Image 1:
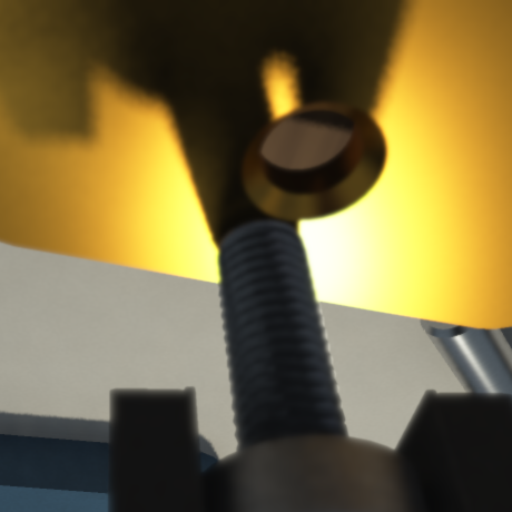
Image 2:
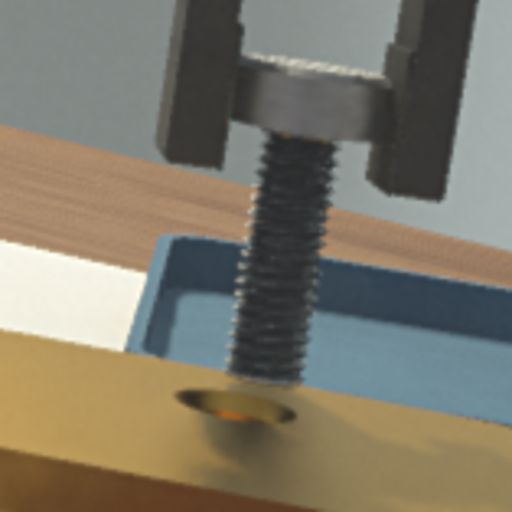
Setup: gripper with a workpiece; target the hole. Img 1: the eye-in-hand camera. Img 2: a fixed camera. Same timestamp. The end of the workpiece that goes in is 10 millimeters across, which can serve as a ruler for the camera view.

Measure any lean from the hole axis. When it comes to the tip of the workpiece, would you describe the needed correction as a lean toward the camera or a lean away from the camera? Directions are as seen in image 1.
Away
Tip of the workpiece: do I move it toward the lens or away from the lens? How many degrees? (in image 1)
Away from the lens, 3°
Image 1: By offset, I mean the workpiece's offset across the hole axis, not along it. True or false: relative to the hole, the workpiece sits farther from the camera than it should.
True
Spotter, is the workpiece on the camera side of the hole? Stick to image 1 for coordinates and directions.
No
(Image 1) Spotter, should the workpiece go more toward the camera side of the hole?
Yes
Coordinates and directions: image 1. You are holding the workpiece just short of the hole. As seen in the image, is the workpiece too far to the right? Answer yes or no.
No
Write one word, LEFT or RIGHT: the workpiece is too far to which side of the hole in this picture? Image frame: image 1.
LEFT
